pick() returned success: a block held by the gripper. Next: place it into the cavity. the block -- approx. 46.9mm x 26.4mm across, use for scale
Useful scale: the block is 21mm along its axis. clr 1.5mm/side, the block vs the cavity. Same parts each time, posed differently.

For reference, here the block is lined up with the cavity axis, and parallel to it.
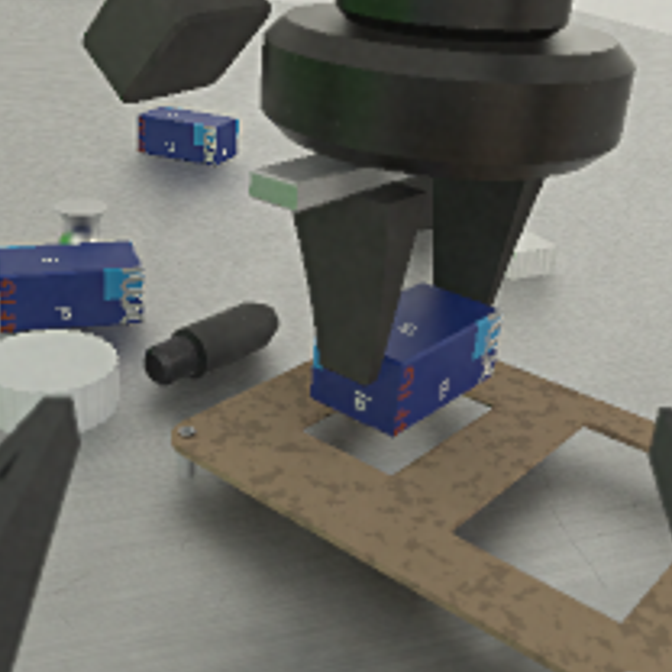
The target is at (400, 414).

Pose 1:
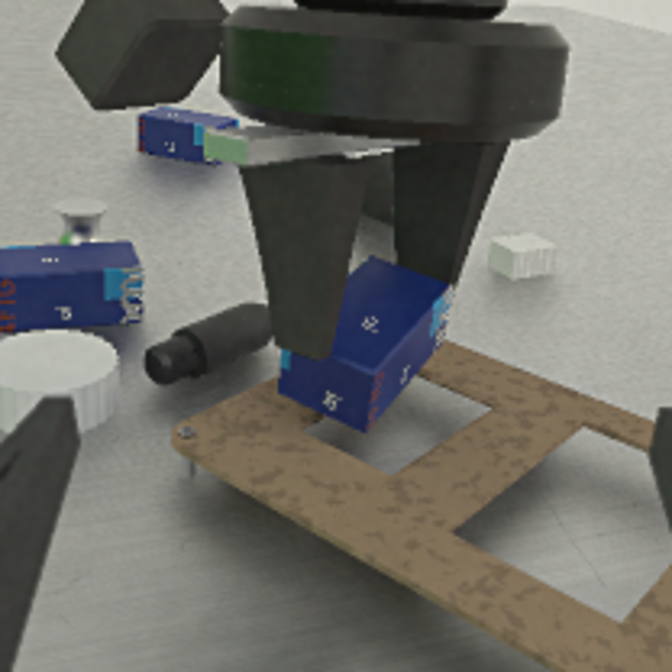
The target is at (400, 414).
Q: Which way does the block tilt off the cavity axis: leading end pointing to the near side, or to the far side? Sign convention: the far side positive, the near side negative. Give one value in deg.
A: +12
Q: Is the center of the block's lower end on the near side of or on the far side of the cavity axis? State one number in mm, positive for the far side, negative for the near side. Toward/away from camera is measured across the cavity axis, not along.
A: +8
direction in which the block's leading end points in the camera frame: [-0.06, 0.80, 0.59]

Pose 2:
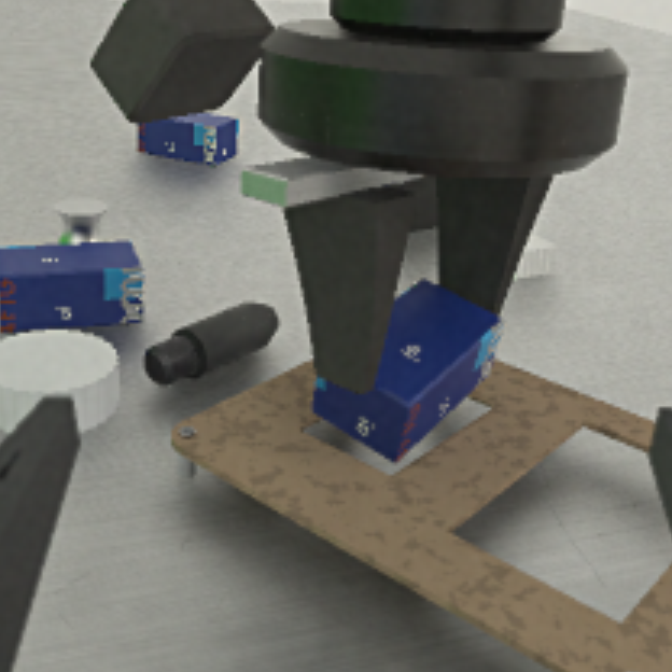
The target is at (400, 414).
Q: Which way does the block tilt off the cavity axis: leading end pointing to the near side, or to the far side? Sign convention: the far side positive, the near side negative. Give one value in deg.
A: +13
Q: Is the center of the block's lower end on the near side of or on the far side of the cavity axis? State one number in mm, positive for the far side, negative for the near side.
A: 0
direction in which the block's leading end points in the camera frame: [-0.10, 0.78, 0.62]

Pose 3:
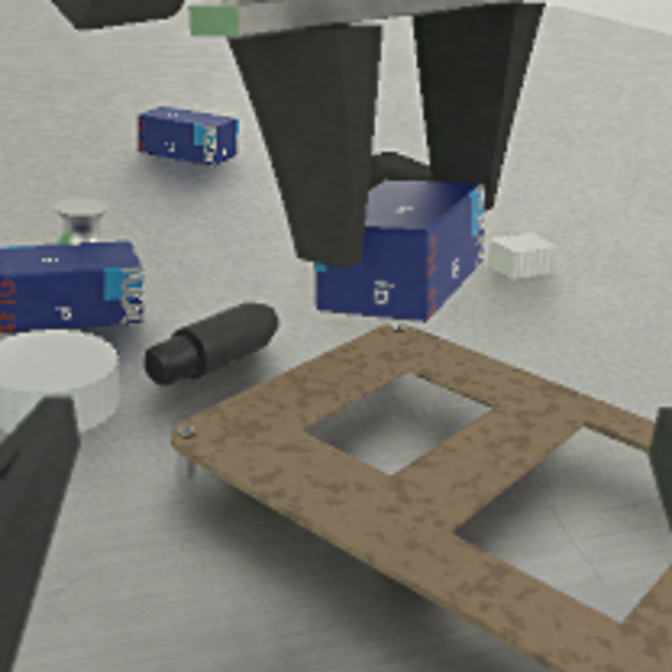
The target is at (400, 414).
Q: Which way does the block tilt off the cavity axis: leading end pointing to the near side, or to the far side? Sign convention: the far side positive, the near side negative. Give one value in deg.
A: -4
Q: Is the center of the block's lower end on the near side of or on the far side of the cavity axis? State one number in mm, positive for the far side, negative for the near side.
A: -12
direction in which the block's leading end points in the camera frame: [0.06, 0.94, 0.33]

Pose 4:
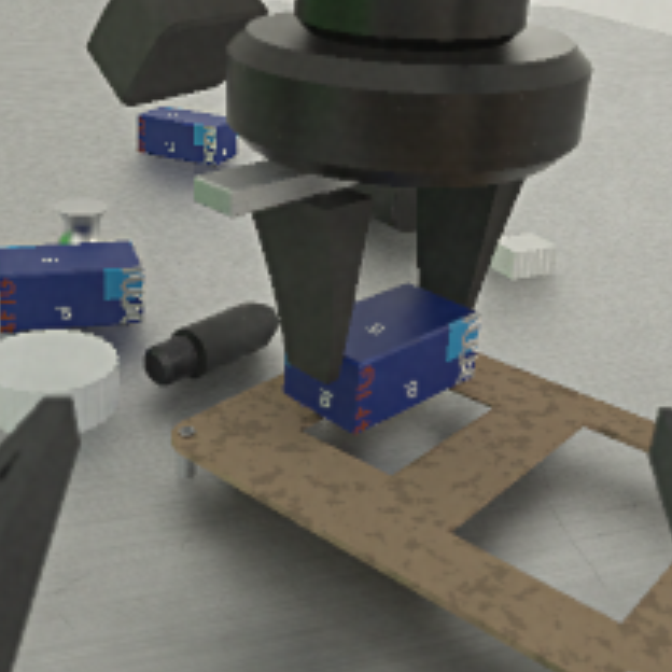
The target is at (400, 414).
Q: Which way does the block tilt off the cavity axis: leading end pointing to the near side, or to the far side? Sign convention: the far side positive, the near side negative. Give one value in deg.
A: +1
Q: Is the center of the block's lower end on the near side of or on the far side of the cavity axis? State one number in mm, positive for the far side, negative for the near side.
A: +4
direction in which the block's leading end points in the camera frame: [-0.03, 0.90, 0.43]

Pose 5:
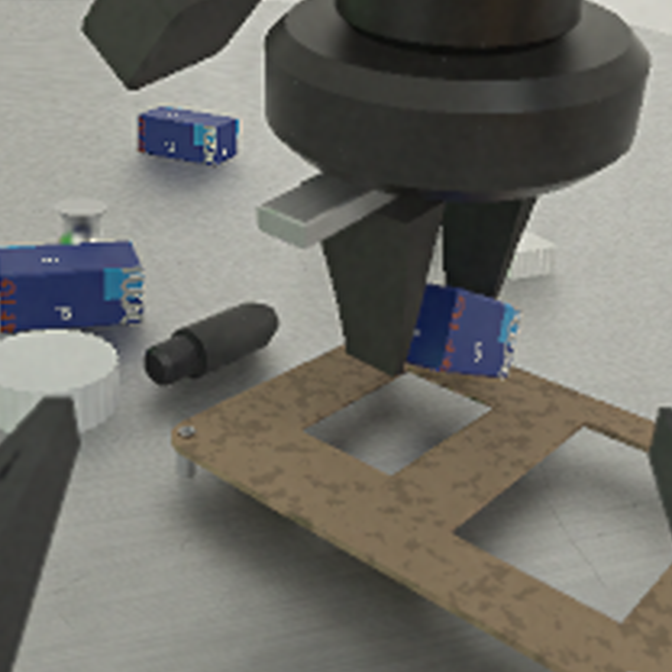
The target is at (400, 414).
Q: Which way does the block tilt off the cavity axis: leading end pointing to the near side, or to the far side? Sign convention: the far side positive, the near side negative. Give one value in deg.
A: -24
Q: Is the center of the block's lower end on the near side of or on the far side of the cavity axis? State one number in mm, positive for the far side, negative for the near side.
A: +5
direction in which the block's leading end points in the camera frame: [-0.21, 0.98, 0.02]

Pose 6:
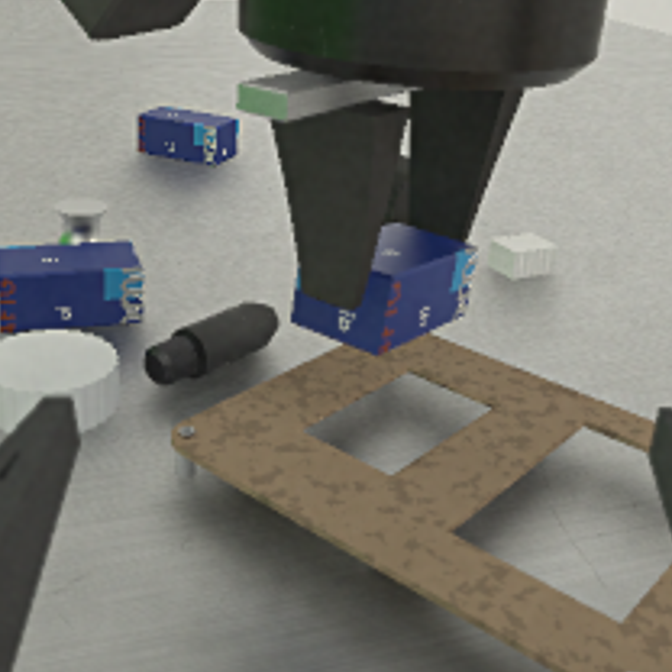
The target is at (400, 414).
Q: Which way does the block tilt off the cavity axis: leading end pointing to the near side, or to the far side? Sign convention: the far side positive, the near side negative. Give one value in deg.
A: -5
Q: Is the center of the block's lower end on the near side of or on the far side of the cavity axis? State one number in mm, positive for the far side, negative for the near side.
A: +6
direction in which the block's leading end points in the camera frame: [-0.13, 0.93, 0.34]

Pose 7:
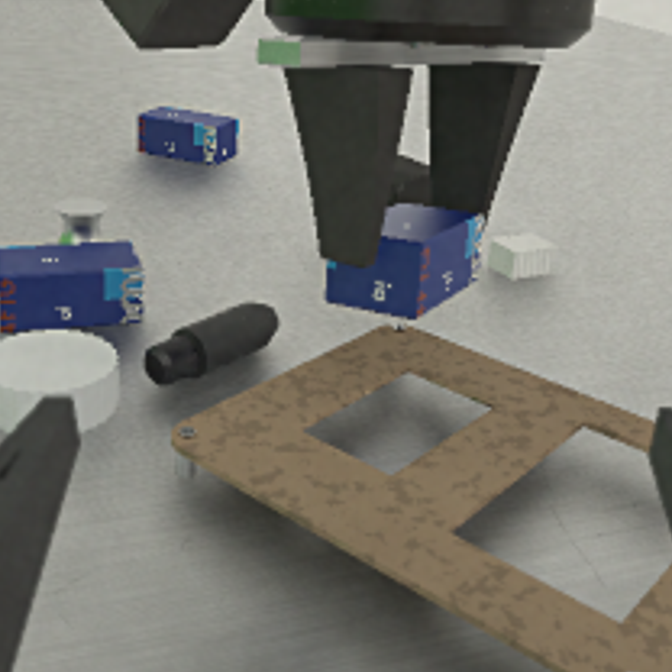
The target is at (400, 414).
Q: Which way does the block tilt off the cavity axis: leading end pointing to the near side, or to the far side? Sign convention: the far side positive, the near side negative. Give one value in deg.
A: -7
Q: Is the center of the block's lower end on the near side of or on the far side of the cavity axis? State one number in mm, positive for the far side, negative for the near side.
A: +25
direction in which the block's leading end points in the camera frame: [-0.04, 0.95, 0.30]
